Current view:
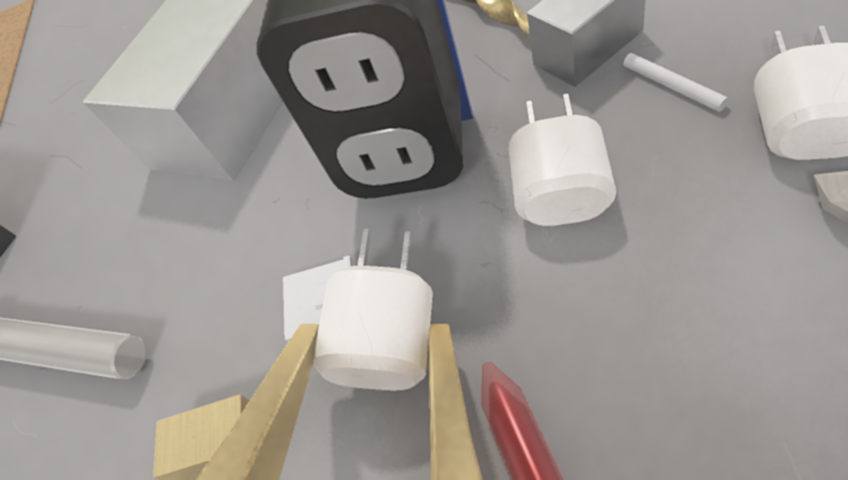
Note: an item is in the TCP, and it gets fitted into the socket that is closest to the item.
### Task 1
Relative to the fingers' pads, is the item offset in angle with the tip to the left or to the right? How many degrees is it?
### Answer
4.6° right
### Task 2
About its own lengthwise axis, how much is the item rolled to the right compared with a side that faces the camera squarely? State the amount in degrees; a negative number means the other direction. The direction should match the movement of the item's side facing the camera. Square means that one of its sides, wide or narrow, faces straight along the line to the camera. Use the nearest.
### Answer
-7.0
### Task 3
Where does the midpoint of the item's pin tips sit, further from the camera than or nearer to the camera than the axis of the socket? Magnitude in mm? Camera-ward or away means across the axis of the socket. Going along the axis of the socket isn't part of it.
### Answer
5.7 mm further
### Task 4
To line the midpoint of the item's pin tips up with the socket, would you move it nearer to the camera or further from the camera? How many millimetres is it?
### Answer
5.7 mm nearer
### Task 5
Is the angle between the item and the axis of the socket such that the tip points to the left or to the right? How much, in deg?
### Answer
4.3° right
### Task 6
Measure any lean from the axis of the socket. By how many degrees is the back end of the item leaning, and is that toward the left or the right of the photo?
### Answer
4.3°, toward the left.
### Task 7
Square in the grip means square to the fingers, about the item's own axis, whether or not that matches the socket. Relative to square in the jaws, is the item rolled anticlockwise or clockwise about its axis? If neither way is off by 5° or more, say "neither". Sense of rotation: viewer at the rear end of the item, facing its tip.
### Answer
neither
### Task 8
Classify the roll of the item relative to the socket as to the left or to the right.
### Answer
right
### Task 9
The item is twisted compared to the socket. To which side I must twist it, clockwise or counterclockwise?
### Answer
Counterclockwise
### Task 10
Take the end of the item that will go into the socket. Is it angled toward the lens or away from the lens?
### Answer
Toward the lens
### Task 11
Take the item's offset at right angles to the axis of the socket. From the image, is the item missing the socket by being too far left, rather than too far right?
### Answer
No
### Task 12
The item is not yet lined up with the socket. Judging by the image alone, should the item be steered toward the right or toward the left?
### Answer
Toward the left
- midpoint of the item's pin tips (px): (387, 234)
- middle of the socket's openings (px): (385, 159)
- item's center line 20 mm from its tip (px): (379, 292)
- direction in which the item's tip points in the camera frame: [0.08, -0.86, 0.50]
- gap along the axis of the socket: 25.9 mm
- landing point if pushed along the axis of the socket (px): (390, 170)
